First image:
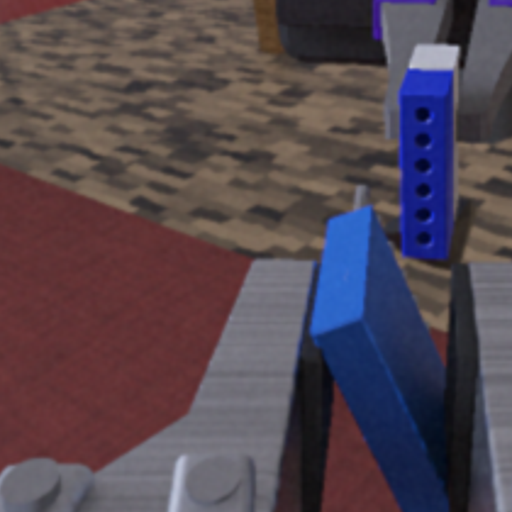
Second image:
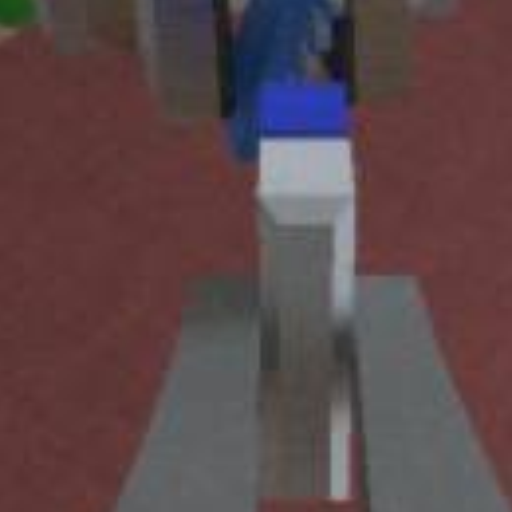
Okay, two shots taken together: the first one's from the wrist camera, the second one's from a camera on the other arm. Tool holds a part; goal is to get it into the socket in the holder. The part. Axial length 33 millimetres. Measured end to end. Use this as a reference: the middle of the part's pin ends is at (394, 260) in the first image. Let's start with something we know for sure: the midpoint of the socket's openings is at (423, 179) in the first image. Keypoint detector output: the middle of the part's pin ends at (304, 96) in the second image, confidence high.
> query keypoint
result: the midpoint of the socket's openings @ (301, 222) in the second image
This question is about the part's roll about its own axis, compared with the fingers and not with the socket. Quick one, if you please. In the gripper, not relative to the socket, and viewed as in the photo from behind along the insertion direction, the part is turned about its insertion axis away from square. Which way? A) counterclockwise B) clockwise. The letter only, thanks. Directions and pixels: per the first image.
A
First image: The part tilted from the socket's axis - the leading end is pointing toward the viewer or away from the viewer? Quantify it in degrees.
away, 2°
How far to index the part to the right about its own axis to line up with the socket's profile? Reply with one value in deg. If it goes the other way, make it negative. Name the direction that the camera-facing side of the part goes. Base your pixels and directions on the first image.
20
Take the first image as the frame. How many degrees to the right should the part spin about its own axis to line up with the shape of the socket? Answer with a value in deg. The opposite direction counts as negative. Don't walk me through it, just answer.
20
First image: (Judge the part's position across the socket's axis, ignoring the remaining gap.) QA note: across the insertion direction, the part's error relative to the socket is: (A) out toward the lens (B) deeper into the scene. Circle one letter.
A
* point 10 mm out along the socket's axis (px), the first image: (416, 208)
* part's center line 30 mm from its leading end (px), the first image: (389, 414)
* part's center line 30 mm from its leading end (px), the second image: (271, 7)
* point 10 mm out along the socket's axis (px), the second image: (299, 176)
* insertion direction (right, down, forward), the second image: [0.00, 0.35, -0.94]
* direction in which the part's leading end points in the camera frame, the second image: [0.14, 0.35, -0.93]
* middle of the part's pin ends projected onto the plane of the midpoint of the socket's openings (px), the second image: (309, 208)
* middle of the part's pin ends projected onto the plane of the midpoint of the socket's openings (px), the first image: (418, 170)
